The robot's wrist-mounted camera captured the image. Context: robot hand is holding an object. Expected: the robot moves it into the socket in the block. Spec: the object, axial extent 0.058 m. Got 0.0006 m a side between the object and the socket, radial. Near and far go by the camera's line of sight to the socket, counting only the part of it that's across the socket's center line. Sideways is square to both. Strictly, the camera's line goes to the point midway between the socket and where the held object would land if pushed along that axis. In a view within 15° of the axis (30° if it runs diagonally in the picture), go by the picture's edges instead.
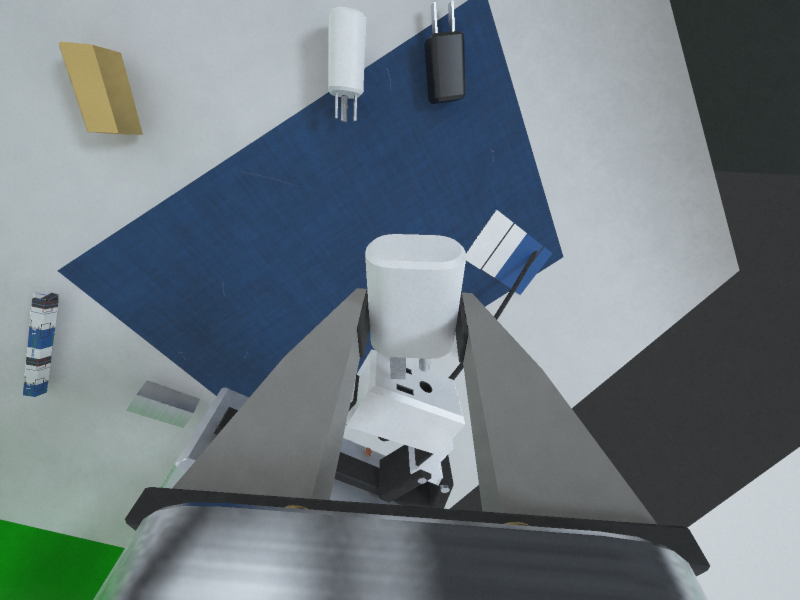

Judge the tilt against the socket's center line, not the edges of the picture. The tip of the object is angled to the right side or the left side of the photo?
It is angled to the right side.

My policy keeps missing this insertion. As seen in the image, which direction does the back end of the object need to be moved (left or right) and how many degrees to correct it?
Right, 21 degrees

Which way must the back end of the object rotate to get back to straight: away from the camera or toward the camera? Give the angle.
Away from the camera, 19°

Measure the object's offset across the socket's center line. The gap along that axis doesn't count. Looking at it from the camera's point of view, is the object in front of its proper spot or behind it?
front

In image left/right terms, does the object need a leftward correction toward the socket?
No

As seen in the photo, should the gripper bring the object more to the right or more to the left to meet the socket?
It should bring it more to the right.
